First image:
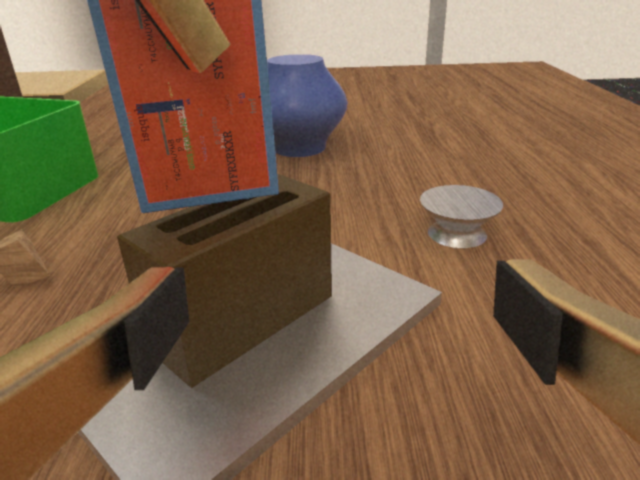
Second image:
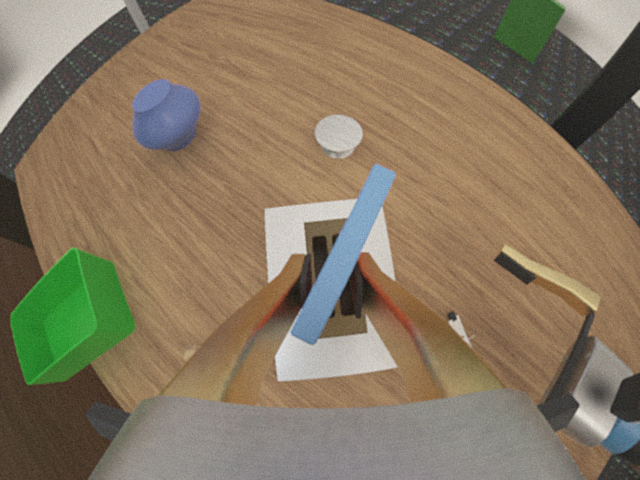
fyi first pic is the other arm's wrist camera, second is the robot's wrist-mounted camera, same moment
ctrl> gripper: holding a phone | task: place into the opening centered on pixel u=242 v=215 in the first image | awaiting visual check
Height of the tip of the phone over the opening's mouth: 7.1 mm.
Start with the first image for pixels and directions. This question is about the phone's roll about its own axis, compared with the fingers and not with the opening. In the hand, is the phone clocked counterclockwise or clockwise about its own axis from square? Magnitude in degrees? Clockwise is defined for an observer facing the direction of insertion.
27° clockwise
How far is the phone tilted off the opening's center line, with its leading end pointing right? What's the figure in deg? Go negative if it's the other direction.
1
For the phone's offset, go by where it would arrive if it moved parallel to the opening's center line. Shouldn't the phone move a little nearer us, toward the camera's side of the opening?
Yes
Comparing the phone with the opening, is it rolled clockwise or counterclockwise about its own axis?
Clockwise
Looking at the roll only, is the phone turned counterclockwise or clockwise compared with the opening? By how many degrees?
33° clockwise
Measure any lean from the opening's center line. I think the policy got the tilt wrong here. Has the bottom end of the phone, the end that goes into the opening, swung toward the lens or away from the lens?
away
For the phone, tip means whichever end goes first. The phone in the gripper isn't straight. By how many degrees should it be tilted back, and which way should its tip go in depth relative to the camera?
2°, tip toward the camera
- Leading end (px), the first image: (211, 200)
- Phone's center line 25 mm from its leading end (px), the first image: (203, 150)
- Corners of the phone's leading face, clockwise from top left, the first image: (143, 206), (275, 187), (278, 194), (142, 213)
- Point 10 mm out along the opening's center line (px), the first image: (240, 195)
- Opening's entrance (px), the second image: (343, 273)
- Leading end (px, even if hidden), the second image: (330, 284)
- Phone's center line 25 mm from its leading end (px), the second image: (332, 281)
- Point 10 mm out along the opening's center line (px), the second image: (344, 271)
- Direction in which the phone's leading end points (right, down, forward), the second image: [-0.01, 0.24, 0.97]
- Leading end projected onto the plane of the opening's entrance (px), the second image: (330, 285)
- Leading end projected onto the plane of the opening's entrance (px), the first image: (213, 213)
